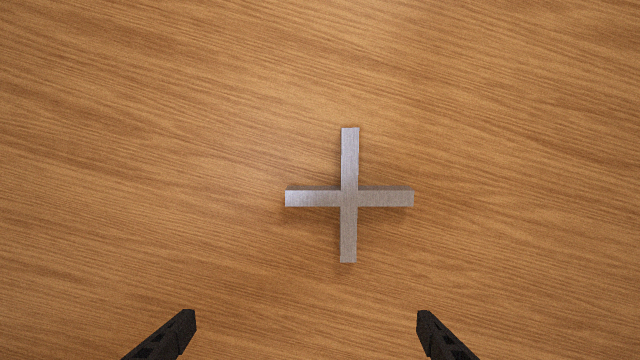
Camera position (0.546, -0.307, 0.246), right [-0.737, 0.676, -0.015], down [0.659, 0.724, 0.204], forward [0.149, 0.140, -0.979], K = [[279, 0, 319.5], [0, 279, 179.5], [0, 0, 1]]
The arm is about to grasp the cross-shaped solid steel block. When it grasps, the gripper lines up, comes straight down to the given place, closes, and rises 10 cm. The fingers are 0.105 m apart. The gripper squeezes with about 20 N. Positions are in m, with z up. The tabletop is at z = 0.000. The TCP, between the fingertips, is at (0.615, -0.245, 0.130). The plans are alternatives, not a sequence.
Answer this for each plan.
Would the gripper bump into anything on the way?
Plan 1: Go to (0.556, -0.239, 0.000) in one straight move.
Yes.
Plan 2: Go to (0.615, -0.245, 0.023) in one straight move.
No.
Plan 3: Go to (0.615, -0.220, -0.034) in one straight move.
Yes.
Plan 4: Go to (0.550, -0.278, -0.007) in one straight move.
Yes.
